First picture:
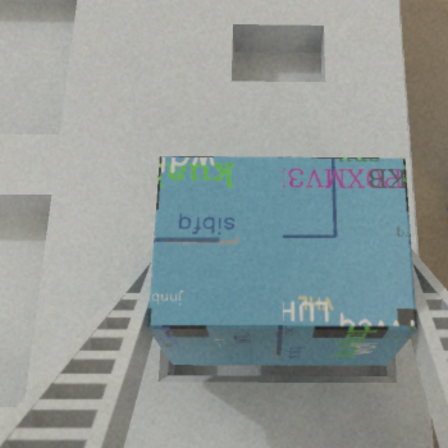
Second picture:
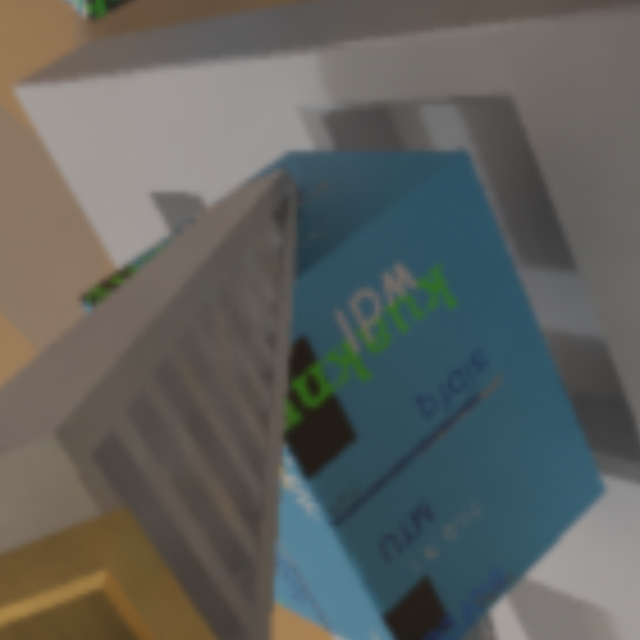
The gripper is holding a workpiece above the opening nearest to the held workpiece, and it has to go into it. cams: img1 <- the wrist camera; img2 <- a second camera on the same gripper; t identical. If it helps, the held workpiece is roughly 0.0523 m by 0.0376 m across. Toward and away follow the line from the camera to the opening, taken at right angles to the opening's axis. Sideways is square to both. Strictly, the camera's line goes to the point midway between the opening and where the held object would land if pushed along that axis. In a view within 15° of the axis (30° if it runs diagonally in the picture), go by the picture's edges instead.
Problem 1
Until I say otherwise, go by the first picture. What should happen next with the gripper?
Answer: It's lined up and straight, so push it straight in.
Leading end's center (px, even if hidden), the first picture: (280,292)
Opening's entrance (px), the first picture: (278,296)
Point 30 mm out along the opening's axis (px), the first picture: (279,256)
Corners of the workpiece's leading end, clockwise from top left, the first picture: (183,226), (376,227), (383,363), (176,363)
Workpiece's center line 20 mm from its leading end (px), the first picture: (281,267)
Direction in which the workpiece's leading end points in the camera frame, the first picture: [-0.02, 0.34, 0.94]
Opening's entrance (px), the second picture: (473,293)
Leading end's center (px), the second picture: (447,315)
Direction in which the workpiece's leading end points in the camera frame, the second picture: [0.70, -0.58, 0.42]
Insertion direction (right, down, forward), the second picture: [0.70, -0.58, 0.42]
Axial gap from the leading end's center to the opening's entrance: 6.1 mm
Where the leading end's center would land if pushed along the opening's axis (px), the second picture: (476,291)
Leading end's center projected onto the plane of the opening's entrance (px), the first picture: (279,299)
